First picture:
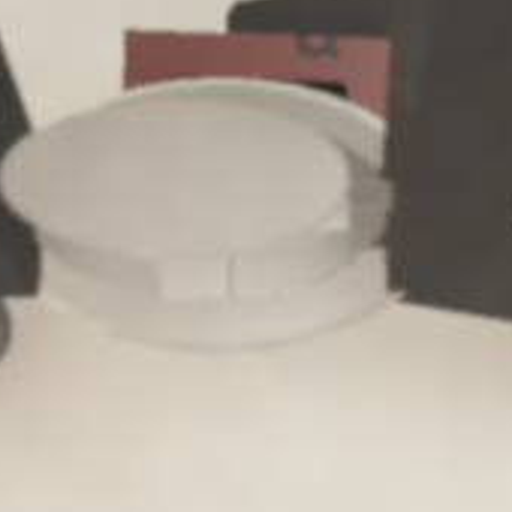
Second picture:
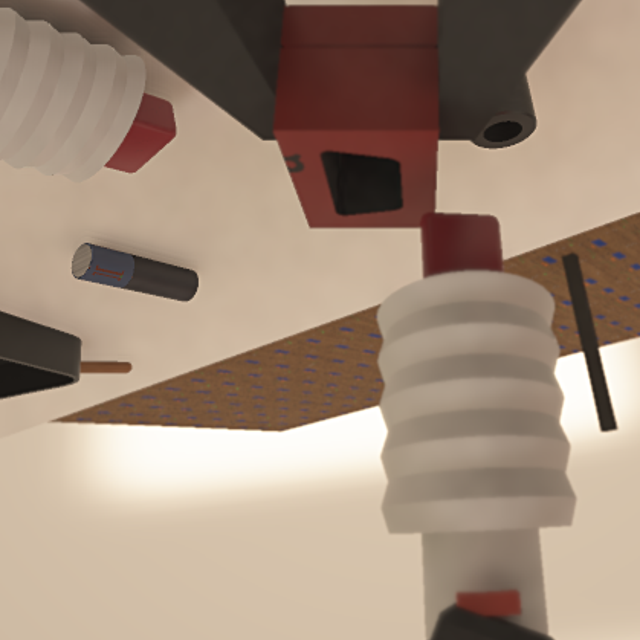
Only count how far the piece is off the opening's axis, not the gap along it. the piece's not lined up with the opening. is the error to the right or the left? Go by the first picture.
to the left
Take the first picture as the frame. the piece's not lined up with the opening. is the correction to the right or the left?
to the right
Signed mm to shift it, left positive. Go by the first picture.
-1.5 mm
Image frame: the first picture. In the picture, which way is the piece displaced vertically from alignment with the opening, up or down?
Down
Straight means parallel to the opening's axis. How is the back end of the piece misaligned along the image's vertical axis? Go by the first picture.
Tilted down
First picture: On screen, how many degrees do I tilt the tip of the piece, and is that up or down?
2°, down
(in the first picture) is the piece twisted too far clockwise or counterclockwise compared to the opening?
counterclockwise
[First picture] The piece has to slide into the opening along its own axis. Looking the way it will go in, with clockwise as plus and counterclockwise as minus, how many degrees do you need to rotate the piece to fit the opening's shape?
+3°
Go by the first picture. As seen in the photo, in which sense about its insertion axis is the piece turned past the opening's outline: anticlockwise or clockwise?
anticlockwise
